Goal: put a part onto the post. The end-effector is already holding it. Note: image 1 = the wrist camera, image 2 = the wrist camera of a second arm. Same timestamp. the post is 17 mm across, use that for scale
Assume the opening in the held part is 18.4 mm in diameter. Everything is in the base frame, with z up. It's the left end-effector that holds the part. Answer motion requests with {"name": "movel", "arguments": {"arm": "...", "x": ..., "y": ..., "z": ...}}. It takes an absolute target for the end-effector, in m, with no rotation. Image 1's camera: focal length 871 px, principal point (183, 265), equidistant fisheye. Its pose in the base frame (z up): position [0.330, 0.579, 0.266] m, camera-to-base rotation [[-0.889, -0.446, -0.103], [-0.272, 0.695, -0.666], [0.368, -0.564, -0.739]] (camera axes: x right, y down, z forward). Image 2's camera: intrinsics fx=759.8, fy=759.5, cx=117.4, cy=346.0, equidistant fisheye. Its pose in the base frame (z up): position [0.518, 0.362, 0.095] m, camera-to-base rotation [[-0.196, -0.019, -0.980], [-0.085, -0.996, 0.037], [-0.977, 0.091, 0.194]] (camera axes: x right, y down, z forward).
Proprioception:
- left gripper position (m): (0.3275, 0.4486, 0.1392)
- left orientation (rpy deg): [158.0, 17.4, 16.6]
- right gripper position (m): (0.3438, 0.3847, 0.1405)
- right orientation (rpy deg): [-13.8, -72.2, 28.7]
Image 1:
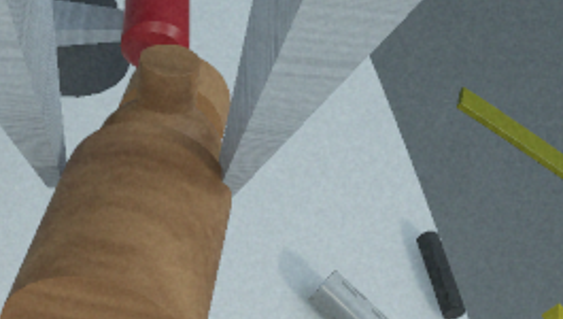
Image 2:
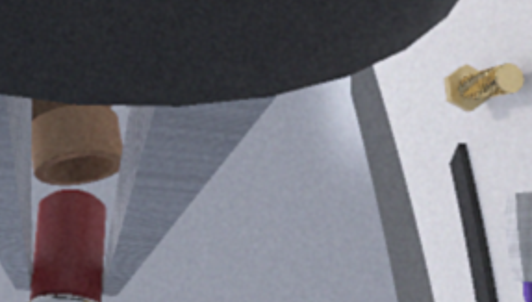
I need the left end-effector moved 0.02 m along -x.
{"name": "movel", "arguments": {"arm": "left", "x": 0.3075, "y": 0.4486, "z": 0.1392}}
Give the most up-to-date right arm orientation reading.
[-13.8, -72.2, 28.7]
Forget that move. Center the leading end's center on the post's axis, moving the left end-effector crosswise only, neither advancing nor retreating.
{"name": "movel", "arguments": {"arm": "left", "x": 0.3336, "y": 0.4505, "z": 0.1385}}
